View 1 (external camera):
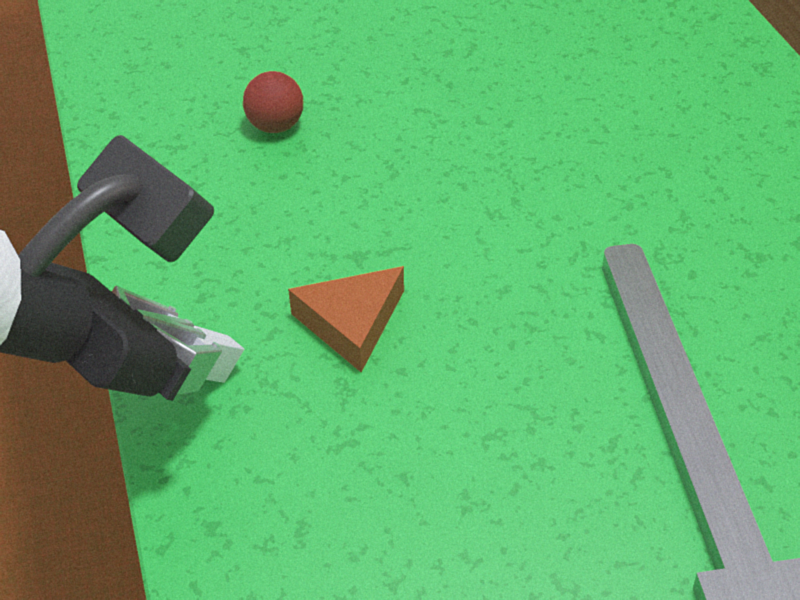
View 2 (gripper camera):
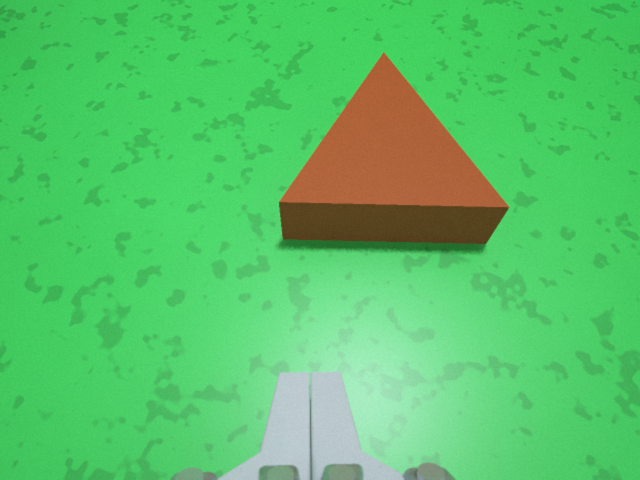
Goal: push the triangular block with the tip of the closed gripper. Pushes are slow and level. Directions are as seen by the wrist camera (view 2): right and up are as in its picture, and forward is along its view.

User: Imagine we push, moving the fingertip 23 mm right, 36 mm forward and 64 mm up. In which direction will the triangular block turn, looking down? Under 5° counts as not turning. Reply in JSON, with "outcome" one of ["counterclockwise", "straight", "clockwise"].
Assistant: {"outcome": "straight"}

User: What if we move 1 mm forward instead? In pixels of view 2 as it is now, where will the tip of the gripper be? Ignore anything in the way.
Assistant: [310, 414]

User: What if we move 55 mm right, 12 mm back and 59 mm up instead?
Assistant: [544, 181]
